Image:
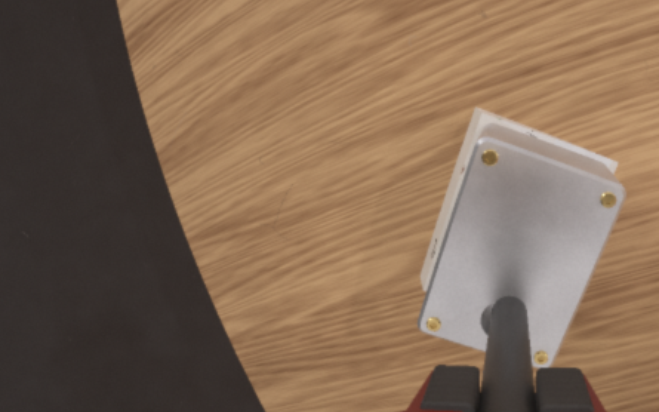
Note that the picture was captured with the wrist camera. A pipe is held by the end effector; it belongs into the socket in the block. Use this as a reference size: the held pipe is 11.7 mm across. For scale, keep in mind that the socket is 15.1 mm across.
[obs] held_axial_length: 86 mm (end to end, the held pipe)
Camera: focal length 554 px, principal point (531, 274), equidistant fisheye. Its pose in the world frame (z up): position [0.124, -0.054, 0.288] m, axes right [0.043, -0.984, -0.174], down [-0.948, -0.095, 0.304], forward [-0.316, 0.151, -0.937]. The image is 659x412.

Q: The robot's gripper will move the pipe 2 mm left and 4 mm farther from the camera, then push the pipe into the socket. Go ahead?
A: Not yet. Tilt the pipe's rear end 11° farther from the camera, pivoting on its leading end. Then make that move, and guide it straight in.
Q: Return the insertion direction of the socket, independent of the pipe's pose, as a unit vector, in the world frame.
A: [0.07, 0.20, -0.98]
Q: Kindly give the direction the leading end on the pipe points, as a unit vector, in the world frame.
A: [-0.12, 0.20, -0.97]
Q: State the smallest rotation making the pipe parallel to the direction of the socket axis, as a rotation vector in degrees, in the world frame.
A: [0, -11, -2]
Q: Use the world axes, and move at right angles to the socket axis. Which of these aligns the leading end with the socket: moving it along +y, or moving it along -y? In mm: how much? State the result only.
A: 2 mm +y
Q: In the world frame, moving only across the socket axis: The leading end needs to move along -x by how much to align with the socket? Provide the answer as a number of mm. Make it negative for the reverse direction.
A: 4
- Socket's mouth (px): (503, 321)
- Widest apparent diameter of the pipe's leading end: 36 px
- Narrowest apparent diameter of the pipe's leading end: 34 px
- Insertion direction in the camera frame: [-0.03, -0.38, 0.93]
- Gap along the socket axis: 1 mm
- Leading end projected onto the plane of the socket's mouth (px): (509, 311)
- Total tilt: 11°
